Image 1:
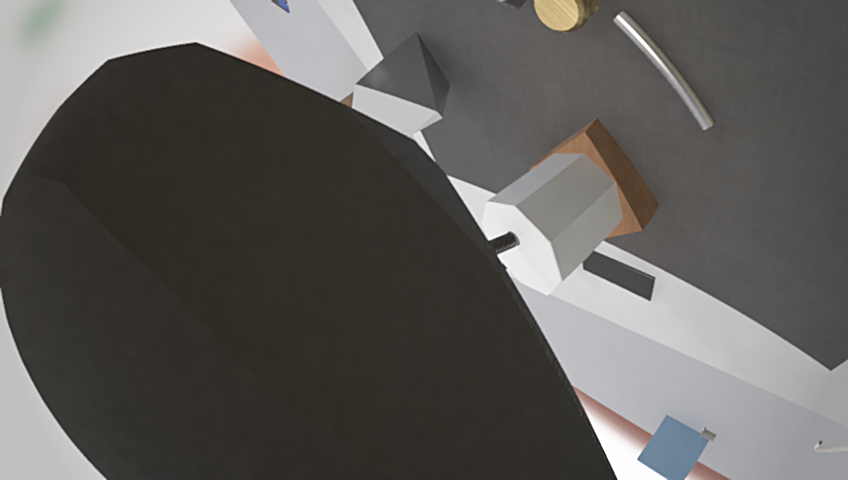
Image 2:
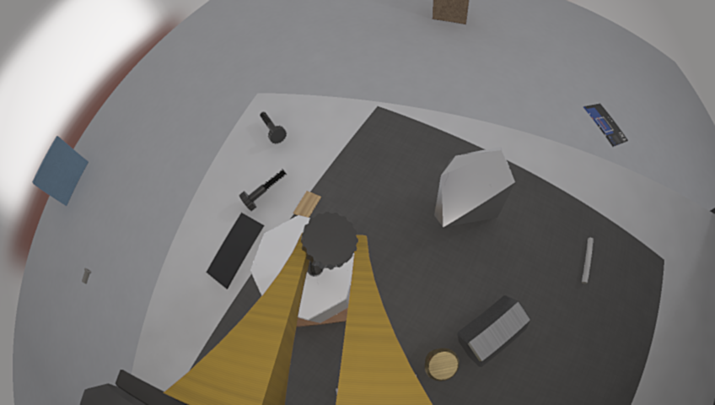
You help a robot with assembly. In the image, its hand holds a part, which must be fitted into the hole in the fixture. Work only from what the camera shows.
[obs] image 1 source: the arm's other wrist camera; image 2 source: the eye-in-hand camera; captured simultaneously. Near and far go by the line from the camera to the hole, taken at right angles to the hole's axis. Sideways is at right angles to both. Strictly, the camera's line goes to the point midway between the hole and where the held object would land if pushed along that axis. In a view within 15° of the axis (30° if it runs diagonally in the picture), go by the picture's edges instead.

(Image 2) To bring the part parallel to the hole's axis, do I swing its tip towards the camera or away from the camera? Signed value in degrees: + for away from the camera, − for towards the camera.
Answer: -7
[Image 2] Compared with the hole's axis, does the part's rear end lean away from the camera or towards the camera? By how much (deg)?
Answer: Towards, 7°
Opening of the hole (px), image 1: [513, 238]
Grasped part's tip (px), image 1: [512, 239]
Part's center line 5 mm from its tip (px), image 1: [503, 243]
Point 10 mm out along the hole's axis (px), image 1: [498, 250]
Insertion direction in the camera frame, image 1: [0.80, -0.55, 0.22]
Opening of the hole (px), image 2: [314, 268]
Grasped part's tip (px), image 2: [314, 268]
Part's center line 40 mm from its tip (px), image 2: [327, 243]
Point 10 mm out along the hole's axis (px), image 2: [312, 263]
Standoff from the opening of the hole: 0.0010 m
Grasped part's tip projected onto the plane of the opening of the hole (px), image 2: [314, 268]
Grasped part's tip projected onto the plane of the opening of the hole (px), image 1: [513, 238]
